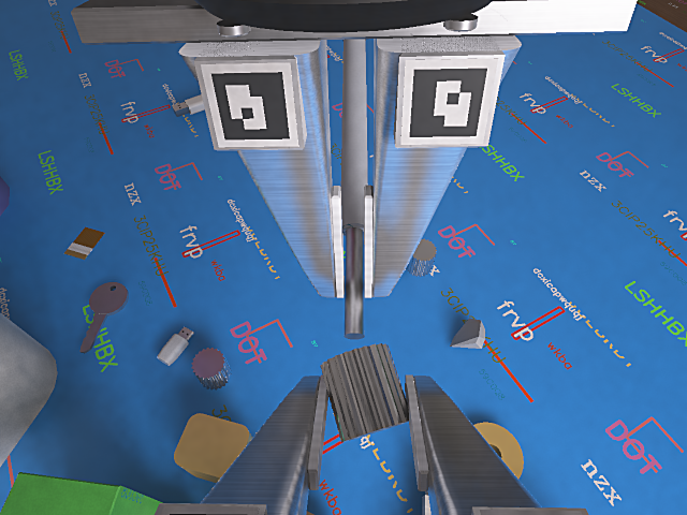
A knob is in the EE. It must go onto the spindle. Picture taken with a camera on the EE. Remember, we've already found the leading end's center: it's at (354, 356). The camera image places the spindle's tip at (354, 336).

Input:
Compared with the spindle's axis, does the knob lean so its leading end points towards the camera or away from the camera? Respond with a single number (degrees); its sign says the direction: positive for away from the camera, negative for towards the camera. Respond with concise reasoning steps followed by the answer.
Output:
Leading end at (354, 356)
10 mm back along its center line: (365, 393)
If it were straight, that would be at (354, 394)
The difference has a component of 0.7 px away from the camera
At about 0.82 px/mm, that's 0.7 / 0.82 = 0.9 mm
Its back end leans asin(0.9 / 10) = 5° that way, so its leading end points towards the camera
Answer: -5
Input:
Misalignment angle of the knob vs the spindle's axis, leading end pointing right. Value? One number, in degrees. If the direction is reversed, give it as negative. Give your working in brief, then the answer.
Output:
Leading end at (354, 356)
10 mm back along its center line: (365, 393)
If it were straight, that would be at (354, 394)
The difference has a component of 11.3 px right
At about 3.88 px/mm, that's 11.3 / 3.88 = 2.9 mm
Its back end leans asin(2.9 / 10) = 17° that way, so its leading end points left
Answer: -17
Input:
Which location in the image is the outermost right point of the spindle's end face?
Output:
(364, 336)
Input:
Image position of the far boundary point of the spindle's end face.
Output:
(354, 339)
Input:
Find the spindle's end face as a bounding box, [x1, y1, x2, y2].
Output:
[344, 333, 364, 339]
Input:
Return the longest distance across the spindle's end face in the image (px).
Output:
20
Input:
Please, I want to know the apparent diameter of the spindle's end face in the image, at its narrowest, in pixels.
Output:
7
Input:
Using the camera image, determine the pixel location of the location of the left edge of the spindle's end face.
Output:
(344, 336)
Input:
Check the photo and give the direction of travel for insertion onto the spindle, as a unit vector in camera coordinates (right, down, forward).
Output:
[0.01, -0.89, 0.46]
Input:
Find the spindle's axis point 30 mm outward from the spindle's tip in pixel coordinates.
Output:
(354, 455)
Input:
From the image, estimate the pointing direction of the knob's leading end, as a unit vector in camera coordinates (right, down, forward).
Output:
[-0.28, -0.89, 0.37]
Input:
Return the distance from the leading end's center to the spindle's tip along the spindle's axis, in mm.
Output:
5.5
